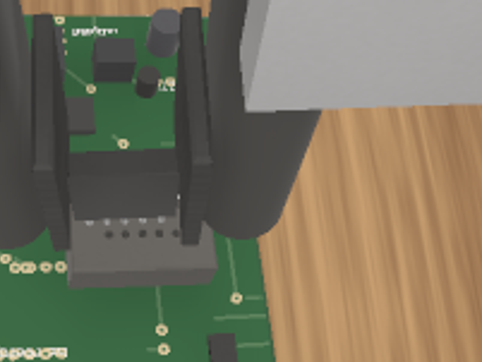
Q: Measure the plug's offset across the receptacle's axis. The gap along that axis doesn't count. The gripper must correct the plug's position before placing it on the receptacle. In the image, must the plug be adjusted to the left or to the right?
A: To the right
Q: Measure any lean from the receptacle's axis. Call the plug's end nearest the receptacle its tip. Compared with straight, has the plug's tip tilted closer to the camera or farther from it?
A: Farther from the camera.
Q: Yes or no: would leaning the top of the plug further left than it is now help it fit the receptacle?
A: no
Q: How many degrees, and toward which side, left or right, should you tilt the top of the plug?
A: 6 degrees, right
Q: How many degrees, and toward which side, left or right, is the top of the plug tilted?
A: 6 degrees, left
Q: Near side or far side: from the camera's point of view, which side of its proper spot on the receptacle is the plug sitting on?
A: Near side
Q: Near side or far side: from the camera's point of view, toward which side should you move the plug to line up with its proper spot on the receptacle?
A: Far side
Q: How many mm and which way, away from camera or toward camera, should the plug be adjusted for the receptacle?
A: 2.3 mm away from the camera.
